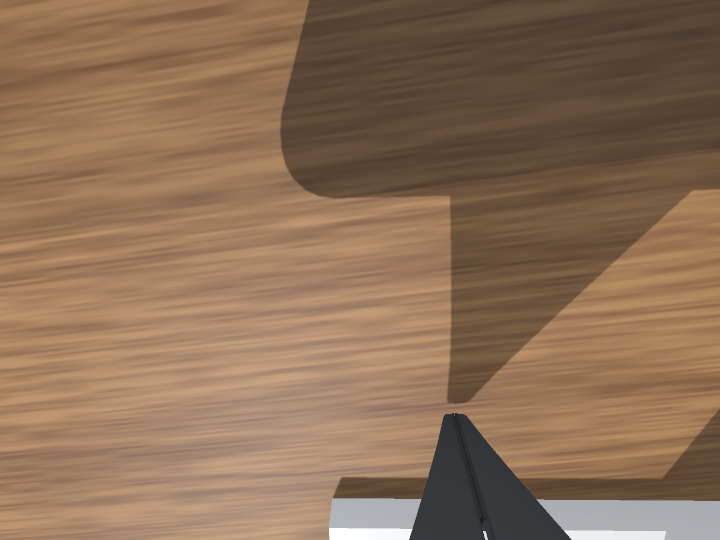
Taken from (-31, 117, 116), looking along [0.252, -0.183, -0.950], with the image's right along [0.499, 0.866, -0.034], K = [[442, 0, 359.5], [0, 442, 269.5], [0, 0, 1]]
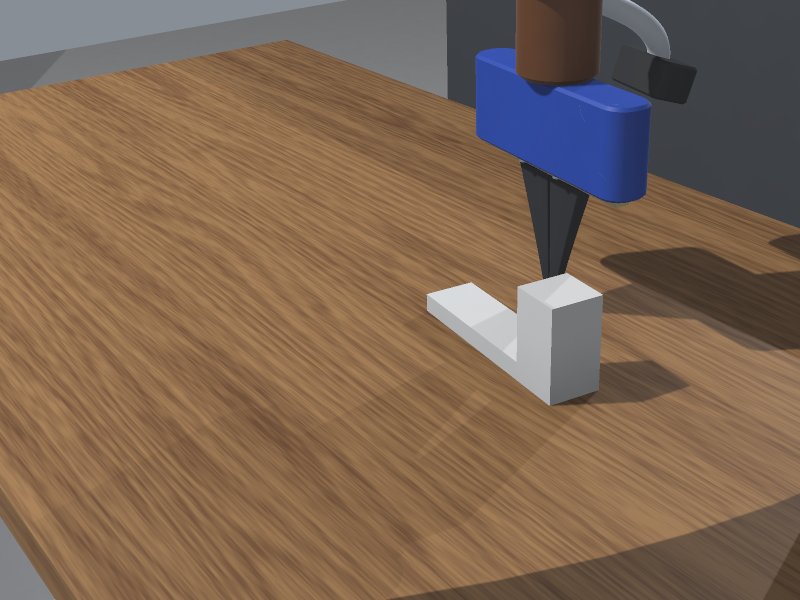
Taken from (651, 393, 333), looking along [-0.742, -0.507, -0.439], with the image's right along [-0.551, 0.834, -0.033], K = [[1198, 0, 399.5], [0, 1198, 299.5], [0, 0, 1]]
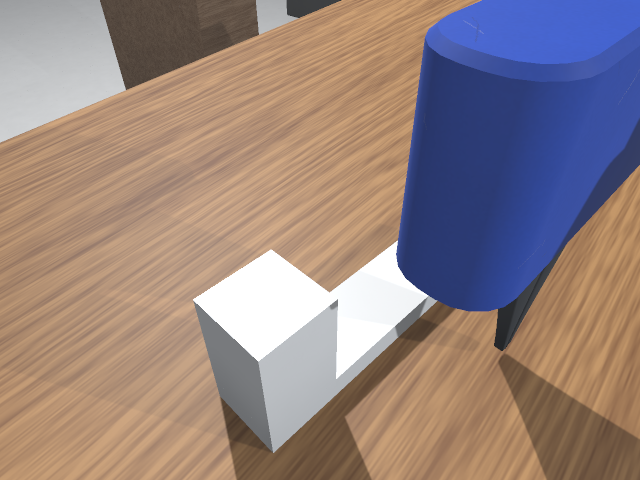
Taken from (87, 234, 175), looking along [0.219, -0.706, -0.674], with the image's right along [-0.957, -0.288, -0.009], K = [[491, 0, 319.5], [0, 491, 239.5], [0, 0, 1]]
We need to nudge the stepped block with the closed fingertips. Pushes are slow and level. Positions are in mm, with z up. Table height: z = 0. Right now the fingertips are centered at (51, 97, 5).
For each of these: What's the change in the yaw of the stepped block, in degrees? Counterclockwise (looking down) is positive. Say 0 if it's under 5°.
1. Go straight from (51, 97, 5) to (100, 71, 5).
18
